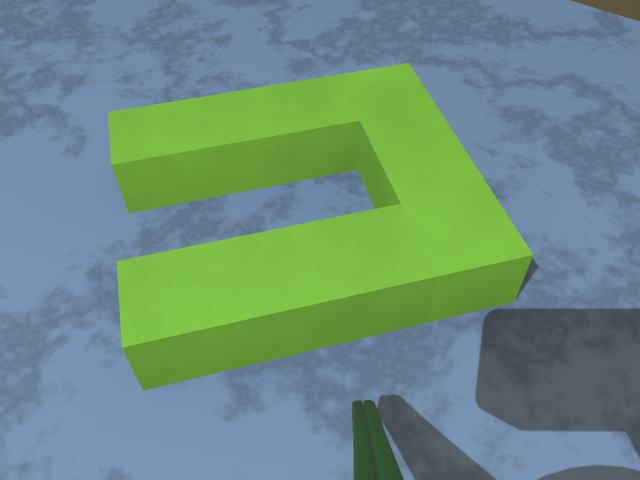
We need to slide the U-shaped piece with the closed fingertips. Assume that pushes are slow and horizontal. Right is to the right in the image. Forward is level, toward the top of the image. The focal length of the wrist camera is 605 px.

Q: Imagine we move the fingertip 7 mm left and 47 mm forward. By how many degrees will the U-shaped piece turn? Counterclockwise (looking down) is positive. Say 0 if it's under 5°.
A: 0

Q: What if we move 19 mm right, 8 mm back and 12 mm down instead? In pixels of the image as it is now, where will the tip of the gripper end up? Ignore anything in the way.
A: (444, 462)
